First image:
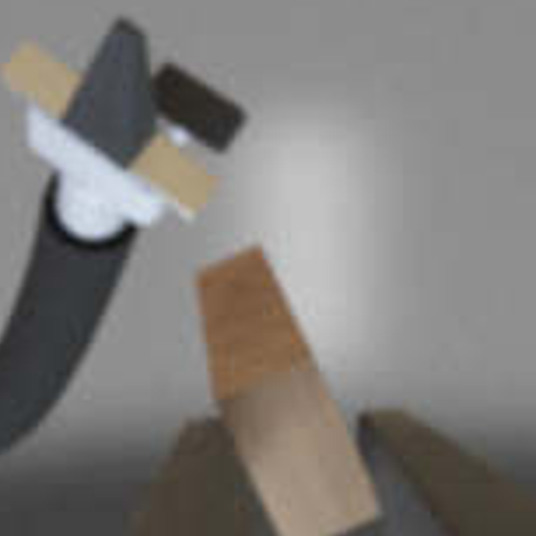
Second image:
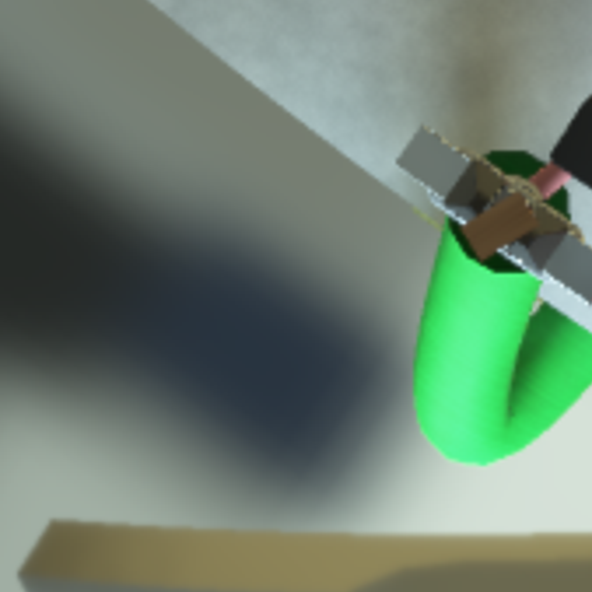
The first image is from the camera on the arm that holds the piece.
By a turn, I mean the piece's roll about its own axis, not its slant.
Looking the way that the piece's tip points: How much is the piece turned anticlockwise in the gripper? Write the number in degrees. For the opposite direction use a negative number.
23
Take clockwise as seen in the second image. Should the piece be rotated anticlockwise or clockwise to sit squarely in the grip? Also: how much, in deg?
anticlockwise, 23°
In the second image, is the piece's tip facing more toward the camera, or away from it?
toward
